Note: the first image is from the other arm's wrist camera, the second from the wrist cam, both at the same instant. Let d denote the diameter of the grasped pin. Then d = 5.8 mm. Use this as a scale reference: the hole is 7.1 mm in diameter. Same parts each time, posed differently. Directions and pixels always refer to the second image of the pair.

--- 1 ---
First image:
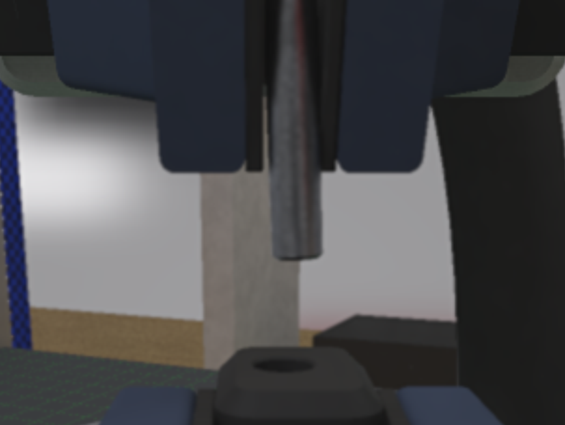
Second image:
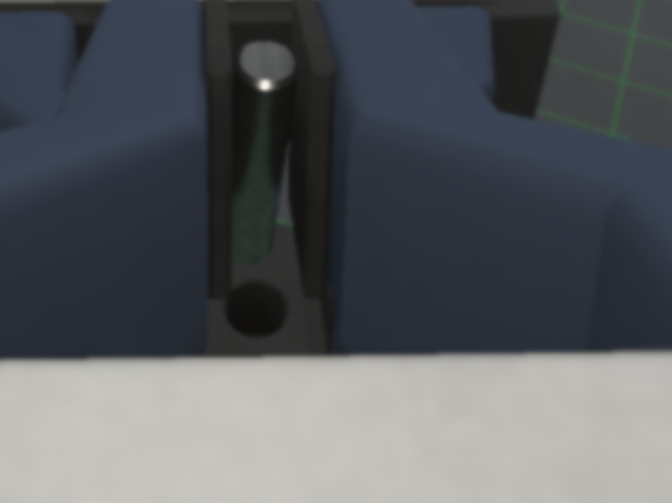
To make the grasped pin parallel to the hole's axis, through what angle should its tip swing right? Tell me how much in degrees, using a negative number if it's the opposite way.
+2.7

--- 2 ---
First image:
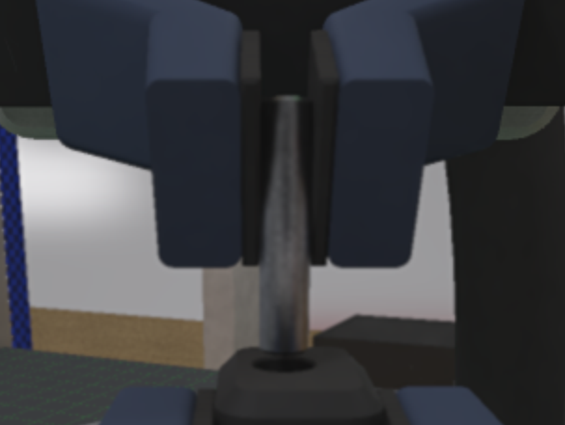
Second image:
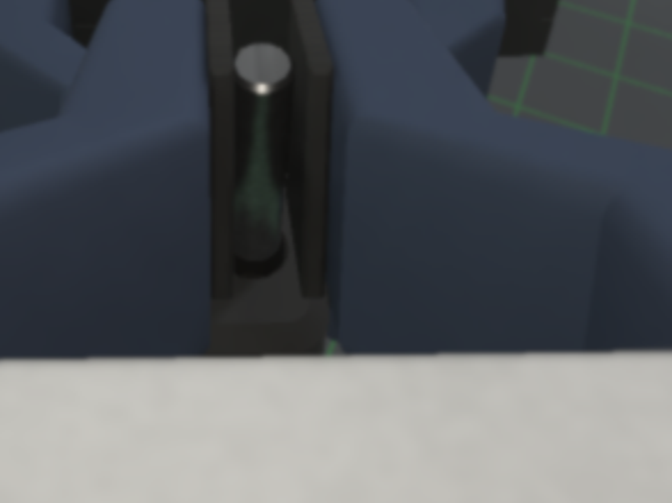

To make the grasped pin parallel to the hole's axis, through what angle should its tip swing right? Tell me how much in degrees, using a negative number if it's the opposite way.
0.0

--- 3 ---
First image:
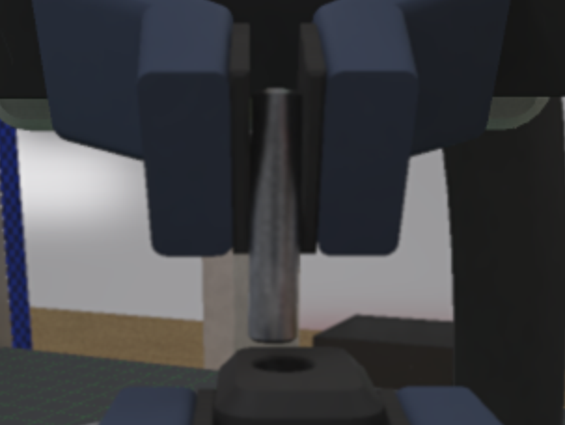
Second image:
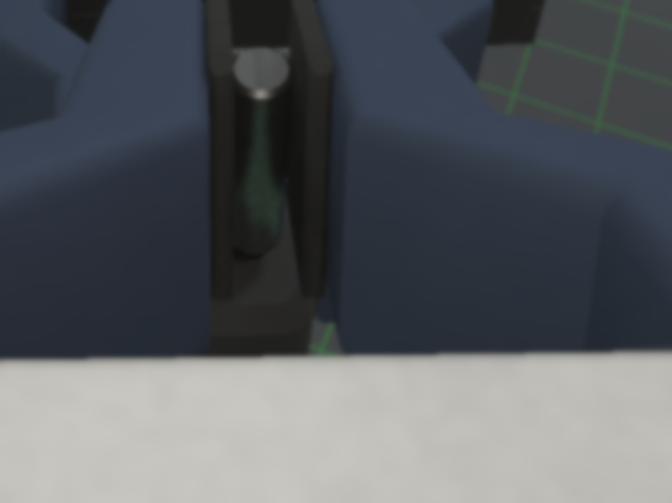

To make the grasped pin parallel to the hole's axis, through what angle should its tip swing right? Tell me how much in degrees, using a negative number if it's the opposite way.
-0.5

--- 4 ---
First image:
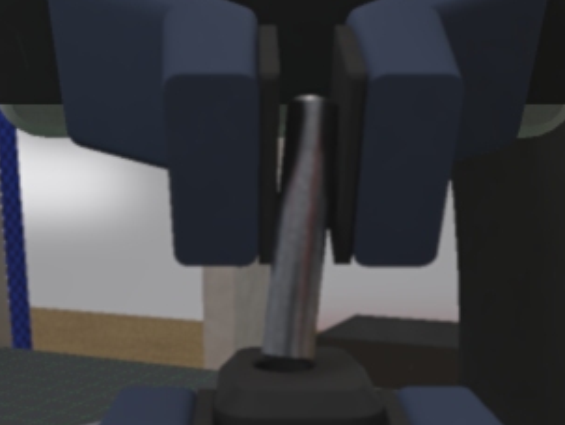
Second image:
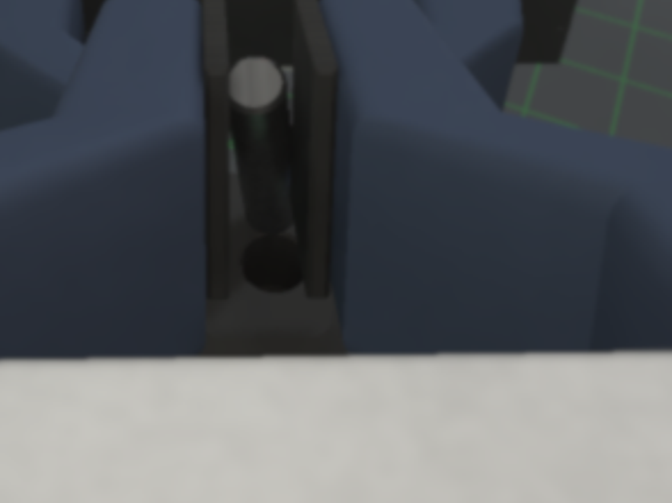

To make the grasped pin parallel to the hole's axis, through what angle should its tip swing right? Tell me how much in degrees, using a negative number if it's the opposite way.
-4.6

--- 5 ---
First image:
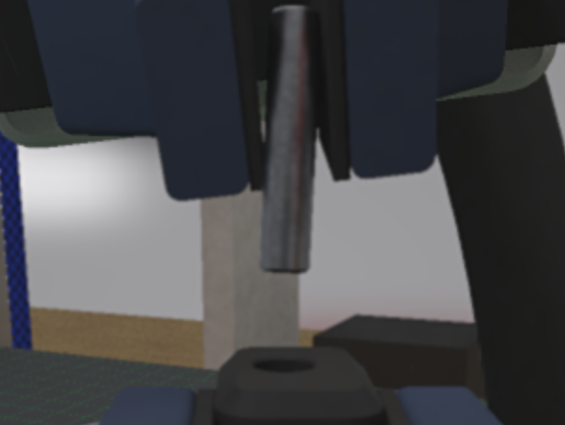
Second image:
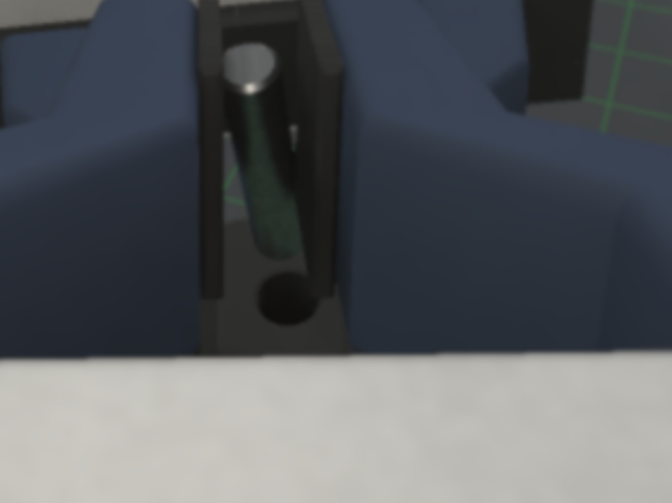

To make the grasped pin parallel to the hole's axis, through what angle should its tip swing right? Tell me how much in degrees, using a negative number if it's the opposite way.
-2.3

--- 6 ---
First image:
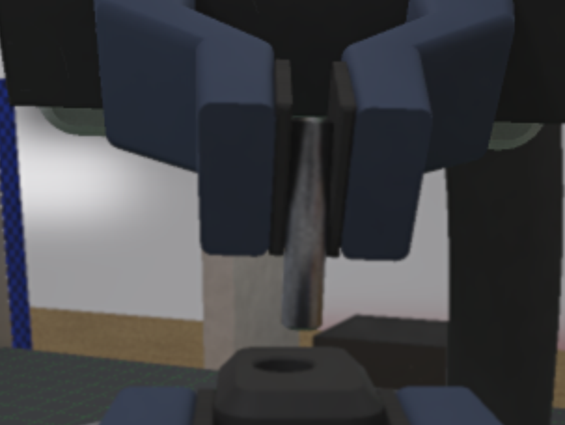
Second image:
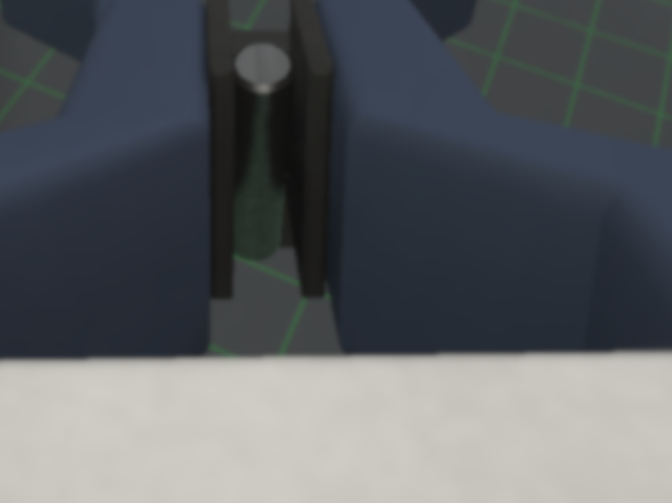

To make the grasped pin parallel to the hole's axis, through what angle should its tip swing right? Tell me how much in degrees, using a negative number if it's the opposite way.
-2.0
